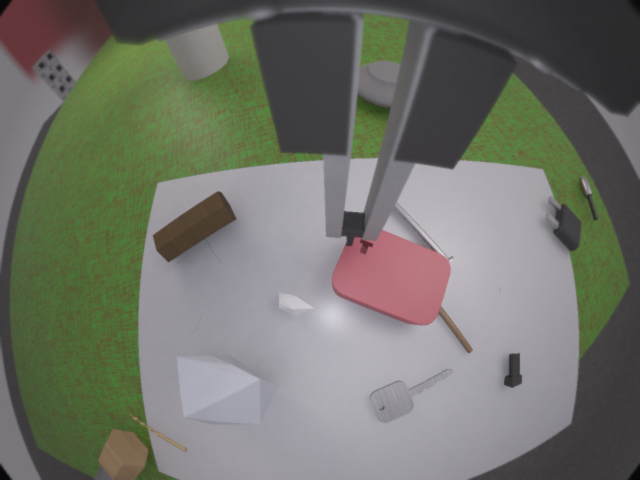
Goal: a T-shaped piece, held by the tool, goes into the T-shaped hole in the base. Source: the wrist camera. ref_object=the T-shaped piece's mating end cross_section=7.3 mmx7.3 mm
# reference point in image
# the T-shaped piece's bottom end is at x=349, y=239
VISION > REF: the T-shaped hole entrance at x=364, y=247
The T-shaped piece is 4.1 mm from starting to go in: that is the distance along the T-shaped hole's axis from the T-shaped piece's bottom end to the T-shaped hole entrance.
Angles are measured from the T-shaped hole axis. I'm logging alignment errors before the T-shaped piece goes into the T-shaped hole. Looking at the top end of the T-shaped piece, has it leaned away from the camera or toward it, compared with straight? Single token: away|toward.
away
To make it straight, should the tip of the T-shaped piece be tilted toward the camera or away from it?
The tip should be tilted 3° away from the camera.
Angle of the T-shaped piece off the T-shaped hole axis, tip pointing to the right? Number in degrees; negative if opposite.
0
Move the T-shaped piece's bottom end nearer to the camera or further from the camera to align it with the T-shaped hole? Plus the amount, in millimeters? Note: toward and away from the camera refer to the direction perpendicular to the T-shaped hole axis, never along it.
0 mm
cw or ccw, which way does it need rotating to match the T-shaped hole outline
cw
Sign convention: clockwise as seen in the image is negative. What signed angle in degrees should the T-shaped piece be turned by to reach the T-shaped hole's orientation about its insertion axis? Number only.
-18
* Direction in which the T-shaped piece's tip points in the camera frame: [0.03, 0.34, 0.94]
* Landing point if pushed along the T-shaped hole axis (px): x=349, y=242
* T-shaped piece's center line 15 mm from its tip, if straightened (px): x=351, y=230
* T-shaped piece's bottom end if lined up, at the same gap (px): x=365, y=245
